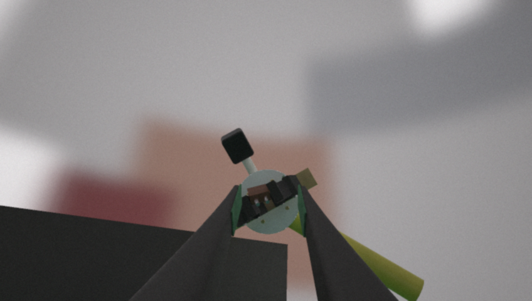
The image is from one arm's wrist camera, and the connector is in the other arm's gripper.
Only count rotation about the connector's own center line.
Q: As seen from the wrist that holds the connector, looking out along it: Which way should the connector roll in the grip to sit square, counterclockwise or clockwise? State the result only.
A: Clockwise
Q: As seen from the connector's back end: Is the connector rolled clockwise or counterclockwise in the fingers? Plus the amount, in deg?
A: Counterclockwise, 16°
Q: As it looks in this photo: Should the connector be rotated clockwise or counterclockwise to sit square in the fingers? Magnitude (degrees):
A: Counterclockwise, 16°
